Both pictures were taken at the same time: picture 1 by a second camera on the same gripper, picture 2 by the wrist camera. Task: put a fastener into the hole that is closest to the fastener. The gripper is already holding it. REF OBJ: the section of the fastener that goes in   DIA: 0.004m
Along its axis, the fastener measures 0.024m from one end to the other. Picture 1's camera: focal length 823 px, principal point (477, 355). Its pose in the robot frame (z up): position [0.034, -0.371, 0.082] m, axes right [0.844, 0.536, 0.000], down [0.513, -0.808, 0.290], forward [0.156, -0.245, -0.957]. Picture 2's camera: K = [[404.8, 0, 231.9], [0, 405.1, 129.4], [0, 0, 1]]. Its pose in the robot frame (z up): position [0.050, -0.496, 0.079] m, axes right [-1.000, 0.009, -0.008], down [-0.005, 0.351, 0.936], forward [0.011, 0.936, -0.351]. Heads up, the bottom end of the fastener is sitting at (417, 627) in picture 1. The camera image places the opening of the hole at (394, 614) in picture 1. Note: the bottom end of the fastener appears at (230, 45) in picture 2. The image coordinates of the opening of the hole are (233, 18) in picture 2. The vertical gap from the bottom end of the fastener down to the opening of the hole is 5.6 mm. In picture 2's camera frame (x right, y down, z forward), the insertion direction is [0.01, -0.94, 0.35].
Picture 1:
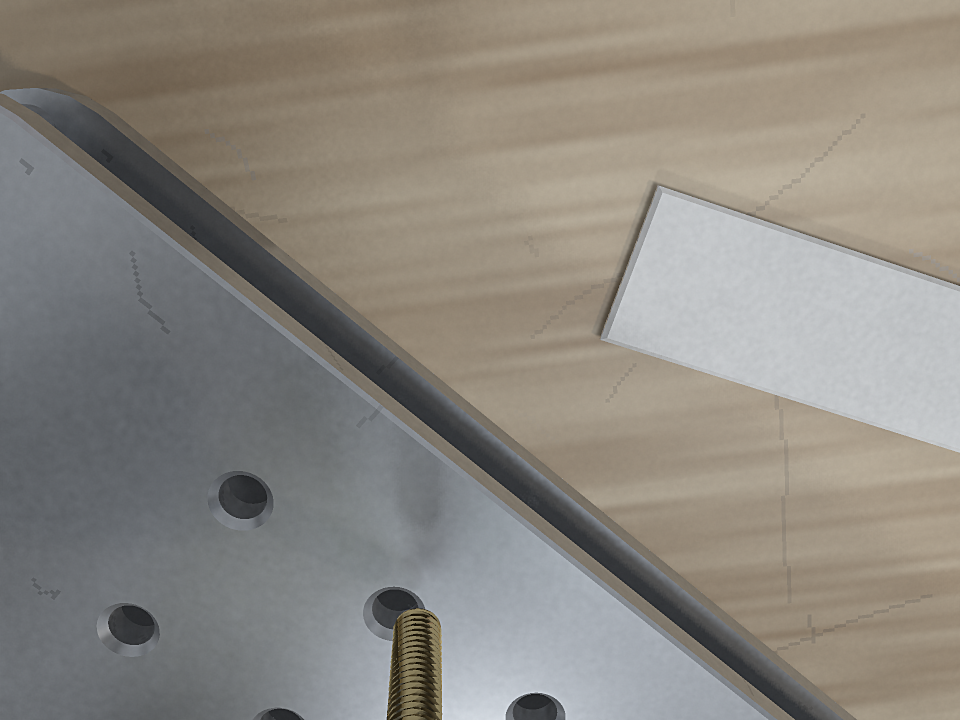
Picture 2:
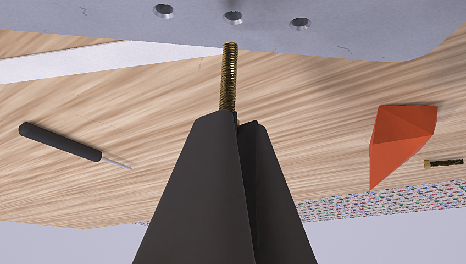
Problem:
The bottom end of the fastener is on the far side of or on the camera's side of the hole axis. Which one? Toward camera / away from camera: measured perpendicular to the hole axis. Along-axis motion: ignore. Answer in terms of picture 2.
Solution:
far side
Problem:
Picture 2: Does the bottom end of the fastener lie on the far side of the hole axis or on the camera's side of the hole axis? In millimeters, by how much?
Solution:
far side, 4 mm
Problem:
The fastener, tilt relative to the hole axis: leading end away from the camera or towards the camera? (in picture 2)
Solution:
towards
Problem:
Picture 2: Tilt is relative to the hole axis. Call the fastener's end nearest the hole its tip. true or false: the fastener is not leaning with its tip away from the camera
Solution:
true
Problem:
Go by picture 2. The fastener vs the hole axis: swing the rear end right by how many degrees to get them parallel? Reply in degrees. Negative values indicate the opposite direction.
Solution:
2
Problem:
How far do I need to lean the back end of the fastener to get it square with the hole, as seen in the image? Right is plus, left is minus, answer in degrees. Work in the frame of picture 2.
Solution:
2°
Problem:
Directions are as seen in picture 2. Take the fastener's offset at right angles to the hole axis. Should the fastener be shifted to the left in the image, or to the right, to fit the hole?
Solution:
It should be shifted to the right.
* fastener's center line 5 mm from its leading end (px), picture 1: (416, 667)
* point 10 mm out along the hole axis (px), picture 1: (382, 690)
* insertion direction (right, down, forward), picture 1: [0.00, -0.29, 0.96]
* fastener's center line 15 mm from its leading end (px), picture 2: (227, 100)
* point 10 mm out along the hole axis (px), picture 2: (233, 53)
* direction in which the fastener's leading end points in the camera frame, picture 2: [0.05, -0.94, 0.33]
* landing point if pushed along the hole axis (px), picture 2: (230, 26)
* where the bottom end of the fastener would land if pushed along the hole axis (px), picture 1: (422, 589)
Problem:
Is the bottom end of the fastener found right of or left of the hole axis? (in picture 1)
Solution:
right
